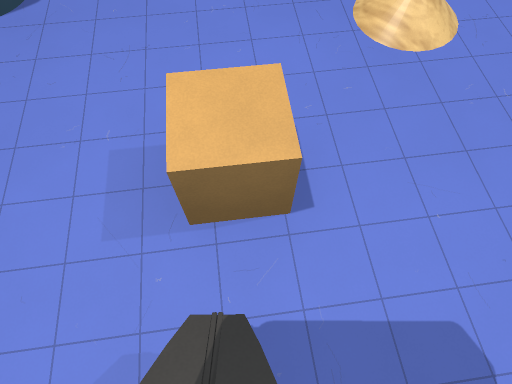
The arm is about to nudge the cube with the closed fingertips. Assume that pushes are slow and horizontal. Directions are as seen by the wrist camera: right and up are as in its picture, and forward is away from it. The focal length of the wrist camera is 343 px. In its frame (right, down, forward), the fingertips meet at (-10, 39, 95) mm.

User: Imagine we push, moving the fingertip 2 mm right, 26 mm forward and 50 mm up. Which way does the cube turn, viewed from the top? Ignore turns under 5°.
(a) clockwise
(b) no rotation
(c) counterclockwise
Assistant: b

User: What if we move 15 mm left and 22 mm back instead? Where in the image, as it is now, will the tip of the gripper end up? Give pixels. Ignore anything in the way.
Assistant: (136, 374)

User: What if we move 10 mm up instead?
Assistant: (218, 294)

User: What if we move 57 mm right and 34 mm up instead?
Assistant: (423, 209)
